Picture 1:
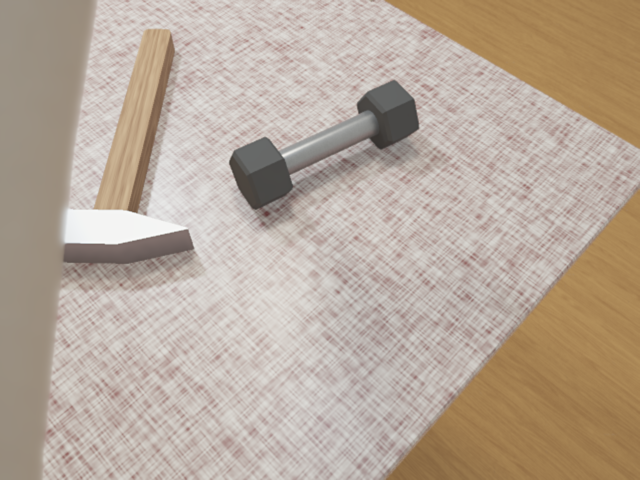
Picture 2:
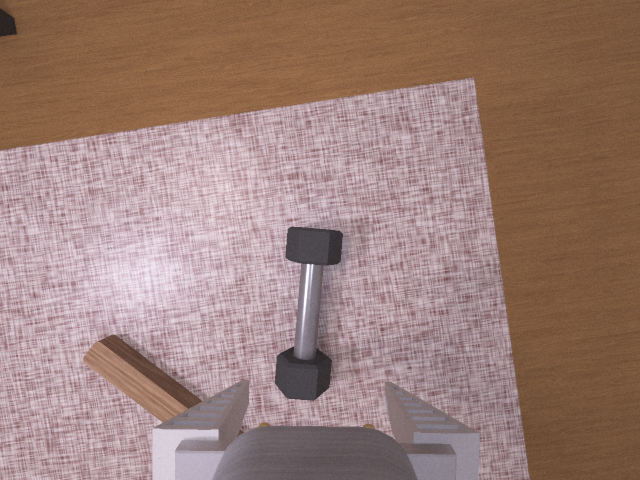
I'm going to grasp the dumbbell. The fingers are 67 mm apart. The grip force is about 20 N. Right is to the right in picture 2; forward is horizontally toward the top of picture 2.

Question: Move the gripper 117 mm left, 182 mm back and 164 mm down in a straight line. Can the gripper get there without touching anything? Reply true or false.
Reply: true
